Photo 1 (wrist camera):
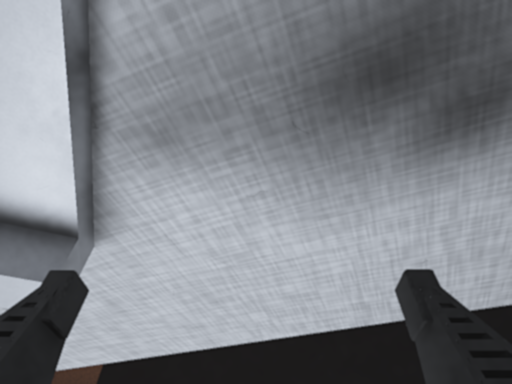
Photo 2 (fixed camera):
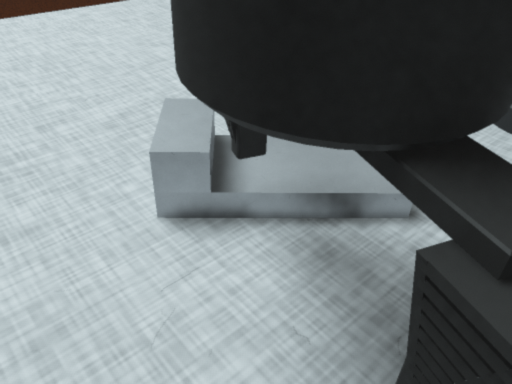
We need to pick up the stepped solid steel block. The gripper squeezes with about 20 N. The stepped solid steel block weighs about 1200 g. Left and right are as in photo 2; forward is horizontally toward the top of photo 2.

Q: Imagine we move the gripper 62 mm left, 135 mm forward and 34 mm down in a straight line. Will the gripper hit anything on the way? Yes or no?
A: Yes
